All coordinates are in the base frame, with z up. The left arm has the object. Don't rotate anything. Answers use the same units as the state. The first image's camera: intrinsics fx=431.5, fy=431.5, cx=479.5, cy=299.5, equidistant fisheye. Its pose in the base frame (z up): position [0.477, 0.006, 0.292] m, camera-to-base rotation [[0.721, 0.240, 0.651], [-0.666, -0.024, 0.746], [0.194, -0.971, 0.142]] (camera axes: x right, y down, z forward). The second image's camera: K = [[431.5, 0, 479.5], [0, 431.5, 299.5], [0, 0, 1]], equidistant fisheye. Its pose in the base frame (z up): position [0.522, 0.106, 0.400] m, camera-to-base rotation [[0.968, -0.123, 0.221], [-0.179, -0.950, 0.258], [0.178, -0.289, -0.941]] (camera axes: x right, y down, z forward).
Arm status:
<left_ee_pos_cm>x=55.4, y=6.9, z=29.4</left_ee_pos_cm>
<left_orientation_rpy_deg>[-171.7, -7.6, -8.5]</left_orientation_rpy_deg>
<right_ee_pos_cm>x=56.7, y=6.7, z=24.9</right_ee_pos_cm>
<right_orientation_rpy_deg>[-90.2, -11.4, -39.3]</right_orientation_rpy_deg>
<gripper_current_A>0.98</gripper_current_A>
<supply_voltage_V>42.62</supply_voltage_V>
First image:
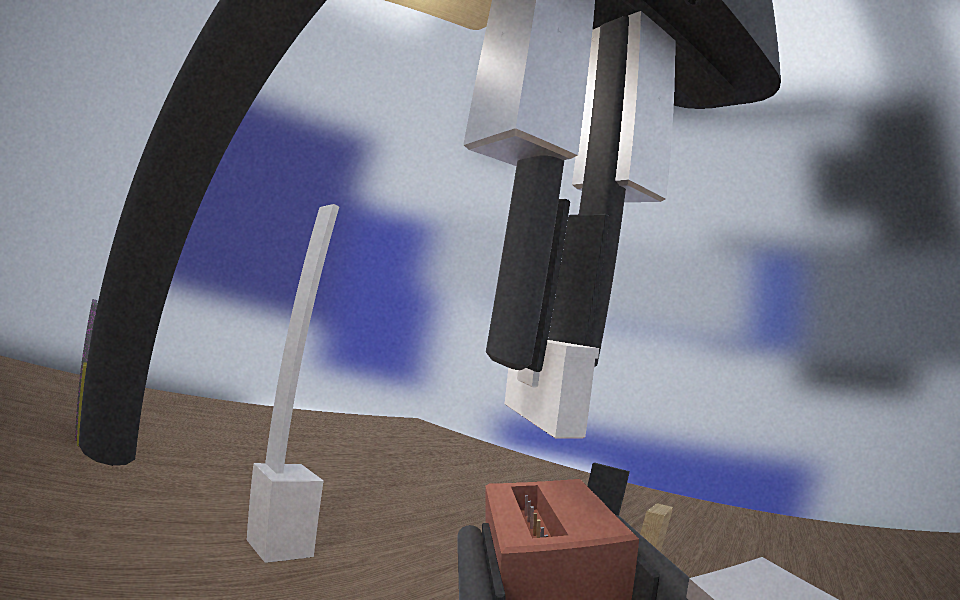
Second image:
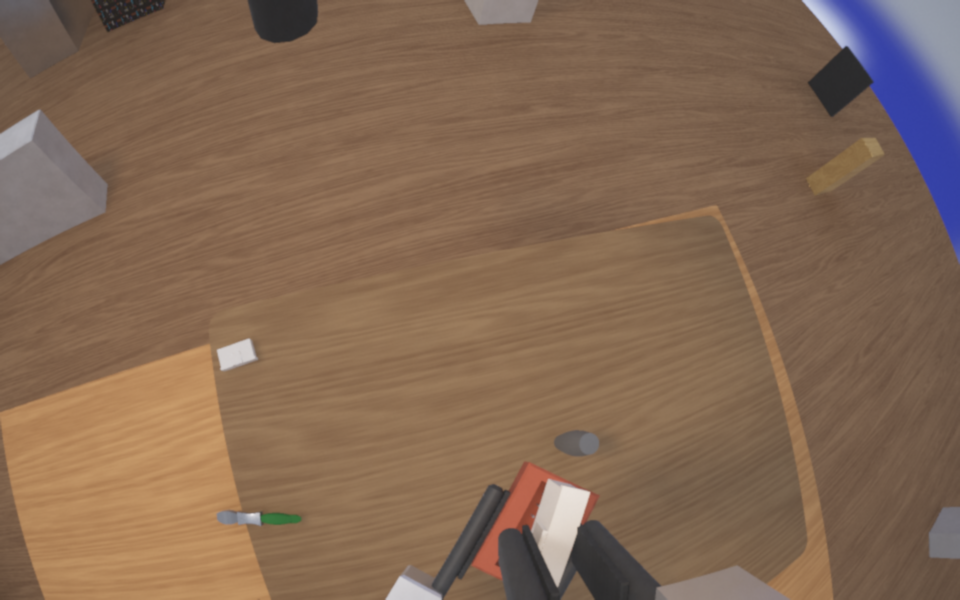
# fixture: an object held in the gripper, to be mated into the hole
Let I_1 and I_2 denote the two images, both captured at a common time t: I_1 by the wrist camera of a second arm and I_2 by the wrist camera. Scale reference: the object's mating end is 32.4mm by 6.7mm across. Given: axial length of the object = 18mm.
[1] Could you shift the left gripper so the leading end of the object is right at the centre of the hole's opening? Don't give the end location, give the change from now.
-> x=0.1, y=-0.3, z=-2.1
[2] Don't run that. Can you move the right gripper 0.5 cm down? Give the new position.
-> x=56.7, y=6.7, z=24.4
